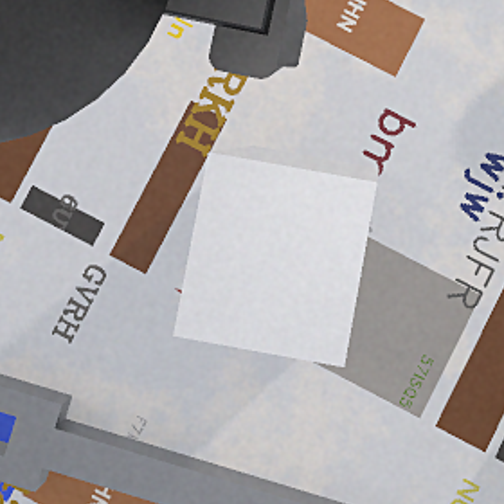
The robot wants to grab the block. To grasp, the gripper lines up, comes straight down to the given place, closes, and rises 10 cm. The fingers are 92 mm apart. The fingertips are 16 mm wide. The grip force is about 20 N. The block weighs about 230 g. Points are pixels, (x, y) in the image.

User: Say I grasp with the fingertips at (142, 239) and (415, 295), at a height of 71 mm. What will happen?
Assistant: It's held firmly, and lifts cleanly.
